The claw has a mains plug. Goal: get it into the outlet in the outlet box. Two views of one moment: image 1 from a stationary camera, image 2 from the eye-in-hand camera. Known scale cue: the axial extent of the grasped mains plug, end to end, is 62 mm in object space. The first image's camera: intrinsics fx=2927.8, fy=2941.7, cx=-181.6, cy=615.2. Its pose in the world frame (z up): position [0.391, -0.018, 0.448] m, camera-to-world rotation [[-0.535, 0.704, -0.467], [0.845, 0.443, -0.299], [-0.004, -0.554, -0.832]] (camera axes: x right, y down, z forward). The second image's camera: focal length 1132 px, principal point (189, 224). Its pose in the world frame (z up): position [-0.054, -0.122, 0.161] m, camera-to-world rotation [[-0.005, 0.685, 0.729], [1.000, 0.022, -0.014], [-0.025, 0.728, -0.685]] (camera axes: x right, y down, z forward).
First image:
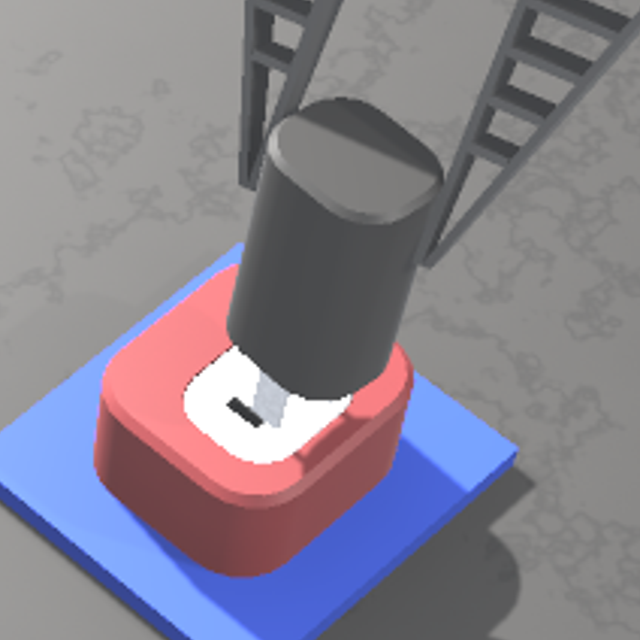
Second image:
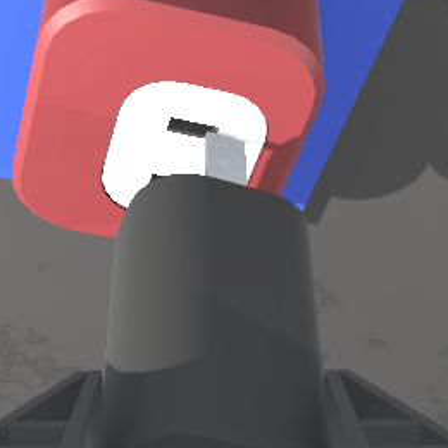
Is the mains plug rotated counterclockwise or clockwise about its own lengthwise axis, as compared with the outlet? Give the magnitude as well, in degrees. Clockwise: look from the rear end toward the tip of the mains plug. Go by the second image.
4 deg clockwise
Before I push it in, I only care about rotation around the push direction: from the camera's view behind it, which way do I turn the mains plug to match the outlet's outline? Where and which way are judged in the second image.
Counterclockwise
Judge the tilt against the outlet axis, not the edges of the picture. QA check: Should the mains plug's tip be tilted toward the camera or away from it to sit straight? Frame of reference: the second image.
The tip should be tilted 4° toward the camera.
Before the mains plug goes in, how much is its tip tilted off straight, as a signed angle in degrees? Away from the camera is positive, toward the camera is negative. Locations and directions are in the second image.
+4°
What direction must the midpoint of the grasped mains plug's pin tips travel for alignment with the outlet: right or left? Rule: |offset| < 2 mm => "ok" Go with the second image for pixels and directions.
Left
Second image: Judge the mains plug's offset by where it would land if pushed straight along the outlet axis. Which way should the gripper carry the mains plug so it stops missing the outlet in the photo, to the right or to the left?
It should carry it to the left.
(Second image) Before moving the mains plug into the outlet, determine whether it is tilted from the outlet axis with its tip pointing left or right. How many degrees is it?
1 deg left
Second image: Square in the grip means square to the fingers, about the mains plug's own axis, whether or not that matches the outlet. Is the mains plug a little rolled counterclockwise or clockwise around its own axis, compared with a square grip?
Clockwise
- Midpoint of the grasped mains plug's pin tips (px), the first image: (290, 402)
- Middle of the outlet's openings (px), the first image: (269, 393)
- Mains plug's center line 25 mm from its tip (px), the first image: (316, 307)
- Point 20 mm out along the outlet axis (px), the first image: (283, 322)
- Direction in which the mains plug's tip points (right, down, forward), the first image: [-0.05, 0.60, 0.80]
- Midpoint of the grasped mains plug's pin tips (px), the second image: (211, 167)
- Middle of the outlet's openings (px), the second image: (182, 157)
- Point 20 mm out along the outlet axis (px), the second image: (178, 250)
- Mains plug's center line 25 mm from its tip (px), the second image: (212, 279)
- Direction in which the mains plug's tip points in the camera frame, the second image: [0.01, -0.68, 0.74]
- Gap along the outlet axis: 1 mm
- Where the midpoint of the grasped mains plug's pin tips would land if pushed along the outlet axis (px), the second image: (211, 162)
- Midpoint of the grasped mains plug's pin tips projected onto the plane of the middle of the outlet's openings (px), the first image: (289, 407)
